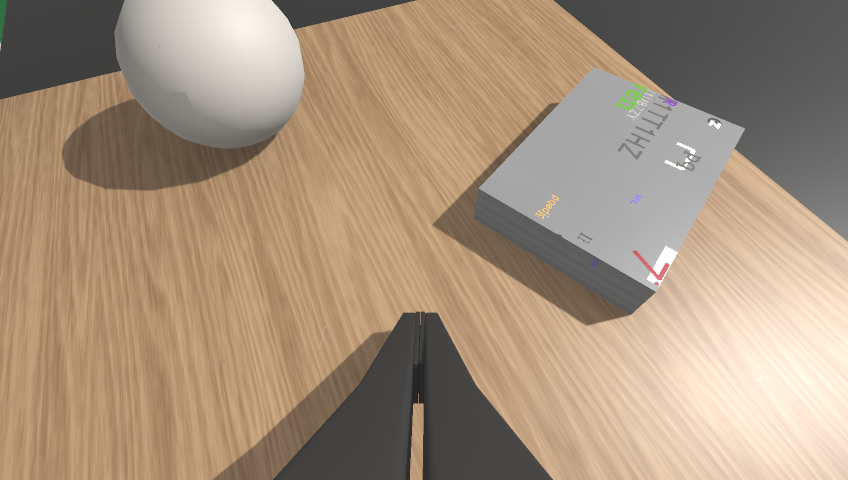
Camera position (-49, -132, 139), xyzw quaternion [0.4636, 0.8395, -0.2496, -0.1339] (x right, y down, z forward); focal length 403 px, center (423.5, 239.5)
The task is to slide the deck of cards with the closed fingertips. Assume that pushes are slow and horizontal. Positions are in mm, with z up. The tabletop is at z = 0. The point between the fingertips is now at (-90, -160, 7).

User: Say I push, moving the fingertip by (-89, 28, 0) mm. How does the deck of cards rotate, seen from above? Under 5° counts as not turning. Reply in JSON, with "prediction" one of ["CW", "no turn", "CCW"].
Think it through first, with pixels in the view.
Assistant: The push goes from (420, 328) to (590, 192).
In the view, it goes mostly right.
The center of mass is at (609, 173). Projected to the push's height, it's at (606, 178).
The push's line passes through the center of mass.
Pushing right, through the center of mass, slides it with almost no turn.
Answer: {"prediction": "no turn"}
